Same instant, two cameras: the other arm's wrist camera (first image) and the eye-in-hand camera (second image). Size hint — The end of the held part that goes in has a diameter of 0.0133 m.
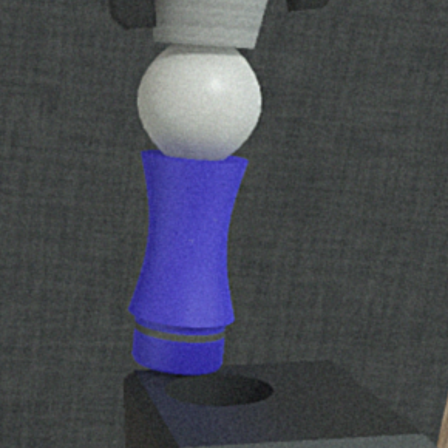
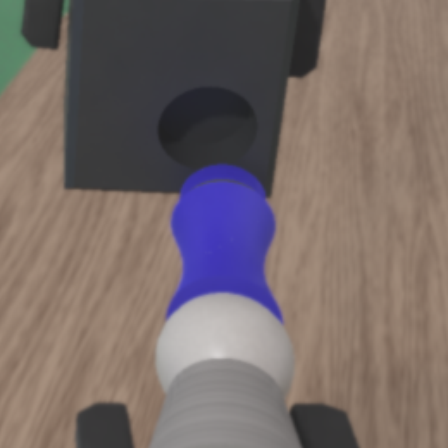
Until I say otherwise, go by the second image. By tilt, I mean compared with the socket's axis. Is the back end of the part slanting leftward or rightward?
It slants leftward.
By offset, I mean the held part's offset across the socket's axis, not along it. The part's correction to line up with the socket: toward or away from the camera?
Toward
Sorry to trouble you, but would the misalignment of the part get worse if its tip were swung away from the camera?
Yes
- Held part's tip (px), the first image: (176, 361)
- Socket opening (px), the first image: (218, 389)
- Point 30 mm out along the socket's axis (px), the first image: (214, 173)
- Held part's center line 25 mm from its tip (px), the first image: (190, 195)
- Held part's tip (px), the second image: (222, 199)
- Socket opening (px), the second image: (207, 129)
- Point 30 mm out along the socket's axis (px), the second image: (229, 248)
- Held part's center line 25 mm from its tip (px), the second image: (223, 296)
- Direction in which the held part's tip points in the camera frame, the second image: [0.20, -0.46, 0.87]
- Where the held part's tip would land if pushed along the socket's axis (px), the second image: (221, 196)
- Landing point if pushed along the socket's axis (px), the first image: (176, 367)
